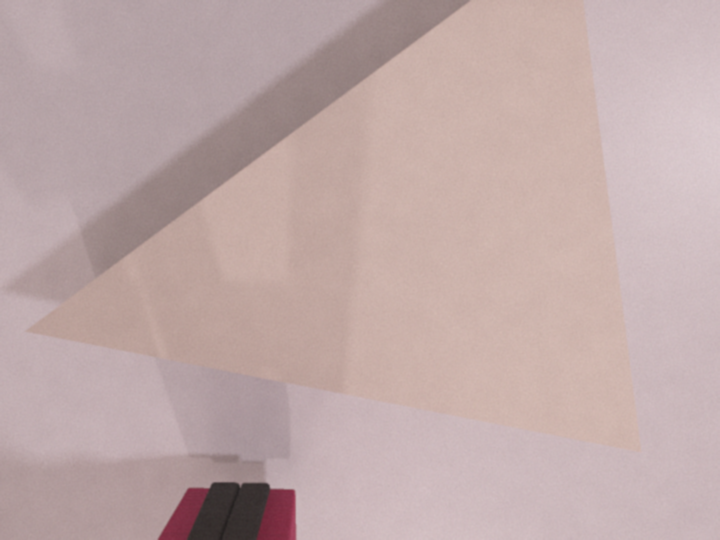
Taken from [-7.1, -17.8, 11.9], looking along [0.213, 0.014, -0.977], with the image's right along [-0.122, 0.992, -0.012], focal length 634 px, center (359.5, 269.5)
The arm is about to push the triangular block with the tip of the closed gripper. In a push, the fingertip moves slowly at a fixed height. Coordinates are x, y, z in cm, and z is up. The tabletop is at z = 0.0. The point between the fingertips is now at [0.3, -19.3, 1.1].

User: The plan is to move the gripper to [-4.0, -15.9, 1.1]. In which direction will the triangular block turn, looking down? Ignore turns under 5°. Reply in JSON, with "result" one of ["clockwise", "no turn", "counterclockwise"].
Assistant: {"result": "counterclockwise"}
